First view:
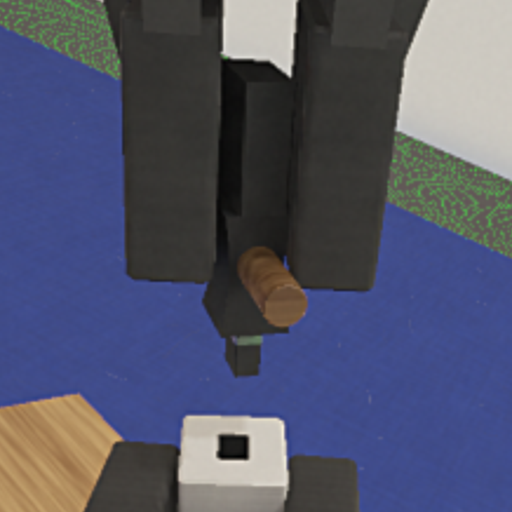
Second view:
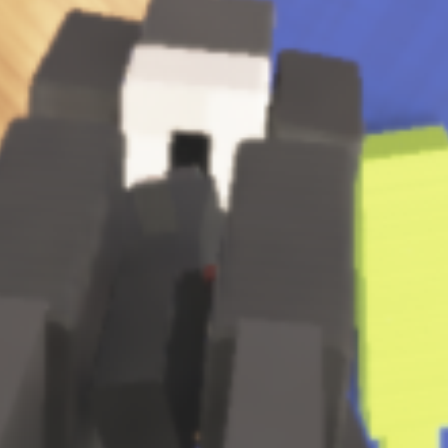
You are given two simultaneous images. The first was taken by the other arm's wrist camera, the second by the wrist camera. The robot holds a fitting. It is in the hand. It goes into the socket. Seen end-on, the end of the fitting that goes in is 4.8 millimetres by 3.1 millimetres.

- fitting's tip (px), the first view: (241, 367)
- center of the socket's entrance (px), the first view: (233, 446)
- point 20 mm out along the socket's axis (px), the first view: (241, 300)
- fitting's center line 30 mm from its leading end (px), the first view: (255, 112)
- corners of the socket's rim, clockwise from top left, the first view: (219, 434), (247, 435), (248, 459), (218, 458)
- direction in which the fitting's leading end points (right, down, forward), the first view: [-0.08, 0.83, 0.55]
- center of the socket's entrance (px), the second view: (189, 157)
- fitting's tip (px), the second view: (186, 190)
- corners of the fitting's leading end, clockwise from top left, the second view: (163, 169), (198, 164), (209, 211), (174, 216)
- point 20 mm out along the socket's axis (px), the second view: (167, 275)
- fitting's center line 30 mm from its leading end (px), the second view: (146, 404)
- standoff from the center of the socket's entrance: 10.1 mm
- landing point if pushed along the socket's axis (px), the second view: (196, 136)
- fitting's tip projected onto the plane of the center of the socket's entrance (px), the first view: (237, 436)

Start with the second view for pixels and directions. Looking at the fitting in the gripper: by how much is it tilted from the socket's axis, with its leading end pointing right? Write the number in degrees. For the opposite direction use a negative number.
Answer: 0

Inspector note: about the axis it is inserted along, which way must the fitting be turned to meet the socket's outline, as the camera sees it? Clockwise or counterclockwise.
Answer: clockwise

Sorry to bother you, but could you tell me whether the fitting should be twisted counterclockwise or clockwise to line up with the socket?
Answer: Clockwise

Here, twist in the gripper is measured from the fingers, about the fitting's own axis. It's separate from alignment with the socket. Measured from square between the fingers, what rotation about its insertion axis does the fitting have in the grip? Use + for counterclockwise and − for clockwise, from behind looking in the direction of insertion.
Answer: 15°

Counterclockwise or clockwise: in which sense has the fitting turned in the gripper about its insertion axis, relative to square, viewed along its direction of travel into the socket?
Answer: Counterclockwise

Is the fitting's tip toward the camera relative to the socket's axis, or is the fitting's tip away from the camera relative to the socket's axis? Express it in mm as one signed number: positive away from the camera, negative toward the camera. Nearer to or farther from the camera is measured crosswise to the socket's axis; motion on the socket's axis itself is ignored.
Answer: -2.4
